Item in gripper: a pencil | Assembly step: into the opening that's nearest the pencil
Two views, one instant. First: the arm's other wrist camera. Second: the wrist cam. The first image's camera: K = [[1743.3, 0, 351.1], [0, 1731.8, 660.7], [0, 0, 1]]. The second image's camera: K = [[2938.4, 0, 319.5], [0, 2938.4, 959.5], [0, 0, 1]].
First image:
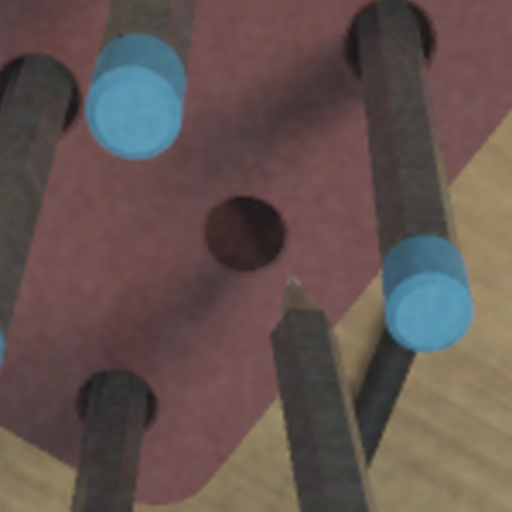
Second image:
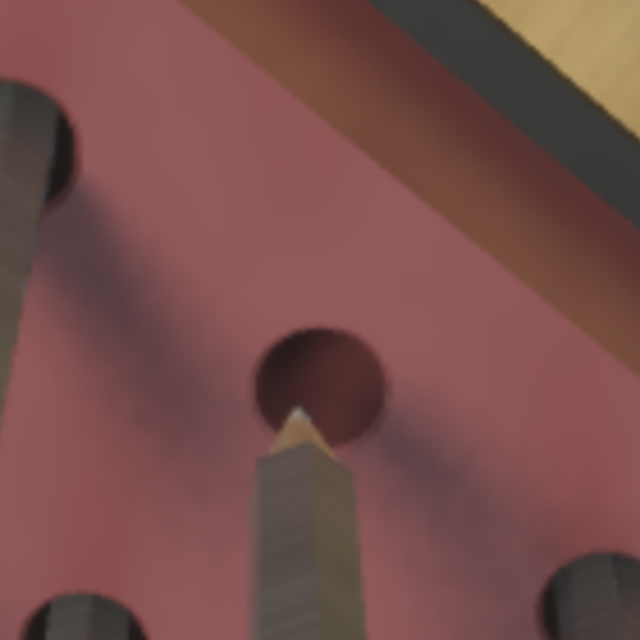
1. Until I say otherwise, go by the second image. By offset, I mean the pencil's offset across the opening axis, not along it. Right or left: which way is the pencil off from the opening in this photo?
It's off to the left.
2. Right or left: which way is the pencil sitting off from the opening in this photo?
left
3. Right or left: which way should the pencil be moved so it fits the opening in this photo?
right
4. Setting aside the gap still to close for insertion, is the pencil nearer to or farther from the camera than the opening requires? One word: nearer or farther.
nearer
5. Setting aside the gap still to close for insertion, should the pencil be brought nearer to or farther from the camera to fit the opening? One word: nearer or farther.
farther
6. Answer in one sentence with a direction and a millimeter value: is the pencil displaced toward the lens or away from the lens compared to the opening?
It is displaced 7 mm toward the lens.
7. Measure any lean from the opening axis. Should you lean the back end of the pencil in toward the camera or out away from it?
away
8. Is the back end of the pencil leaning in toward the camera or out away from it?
toward
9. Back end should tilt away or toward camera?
away
